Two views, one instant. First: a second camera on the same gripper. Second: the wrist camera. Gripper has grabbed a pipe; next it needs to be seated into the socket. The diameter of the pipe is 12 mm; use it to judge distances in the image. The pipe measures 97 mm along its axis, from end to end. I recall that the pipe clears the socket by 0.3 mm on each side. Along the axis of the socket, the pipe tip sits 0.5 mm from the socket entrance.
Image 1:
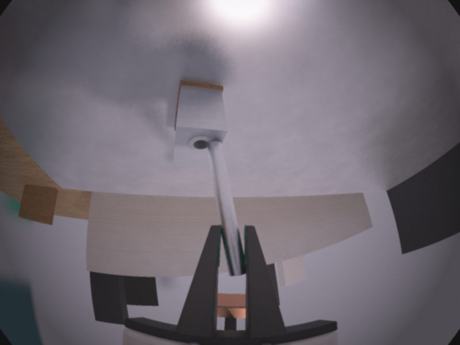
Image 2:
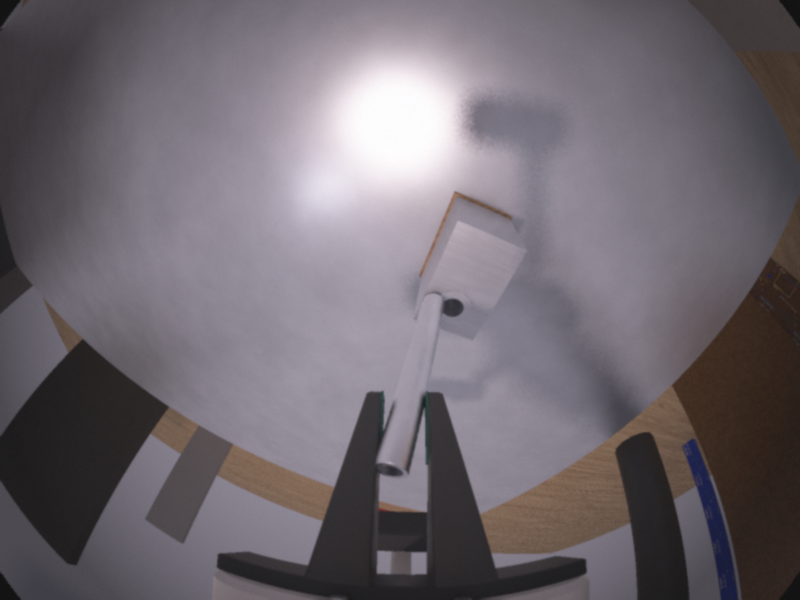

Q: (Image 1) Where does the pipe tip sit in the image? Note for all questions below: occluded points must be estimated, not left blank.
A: [214, 145]

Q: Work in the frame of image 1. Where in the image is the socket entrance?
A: [201, 144]

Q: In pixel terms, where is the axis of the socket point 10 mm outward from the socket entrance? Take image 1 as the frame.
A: [201, 155]

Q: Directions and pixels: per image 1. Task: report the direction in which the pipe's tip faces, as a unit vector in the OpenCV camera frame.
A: [-0.18, -0.88, 0.45]

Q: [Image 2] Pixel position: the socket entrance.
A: [452, 307]

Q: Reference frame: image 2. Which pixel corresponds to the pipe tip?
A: [433, 302]

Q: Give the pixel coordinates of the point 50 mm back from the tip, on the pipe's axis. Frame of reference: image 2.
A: [417, 368]

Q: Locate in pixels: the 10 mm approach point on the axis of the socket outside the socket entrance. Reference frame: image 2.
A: [452, 318]

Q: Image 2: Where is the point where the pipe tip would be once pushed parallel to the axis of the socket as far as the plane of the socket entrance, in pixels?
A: [433, 302]

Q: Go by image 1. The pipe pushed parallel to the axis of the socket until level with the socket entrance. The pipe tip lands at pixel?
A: [214, 145]

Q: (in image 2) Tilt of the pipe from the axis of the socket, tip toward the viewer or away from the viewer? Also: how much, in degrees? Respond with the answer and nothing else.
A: 0 deg

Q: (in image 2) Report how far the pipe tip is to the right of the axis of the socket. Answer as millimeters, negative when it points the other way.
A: -10.6

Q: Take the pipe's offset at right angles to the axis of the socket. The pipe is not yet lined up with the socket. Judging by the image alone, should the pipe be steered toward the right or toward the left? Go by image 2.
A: Toward the right

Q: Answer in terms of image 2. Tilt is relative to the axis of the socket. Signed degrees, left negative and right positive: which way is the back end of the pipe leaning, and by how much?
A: -4°

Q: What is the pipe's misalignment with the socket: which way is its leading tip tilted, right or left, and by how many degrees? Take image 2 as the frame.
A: Right, 4 degrees

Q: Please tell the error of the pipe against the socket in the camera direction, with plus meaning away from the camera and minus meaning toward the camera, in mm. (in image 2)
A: -2.9 mm

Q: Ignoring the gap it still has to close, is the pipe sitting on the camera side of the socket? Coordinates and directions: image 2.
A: Yes

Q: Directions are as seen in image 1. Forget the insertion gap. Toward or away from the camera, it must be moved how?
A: Toward the camera

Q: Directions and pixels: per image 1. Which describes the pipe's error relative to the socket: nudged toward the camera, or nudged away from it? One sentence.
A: It's nudged away from the camera.
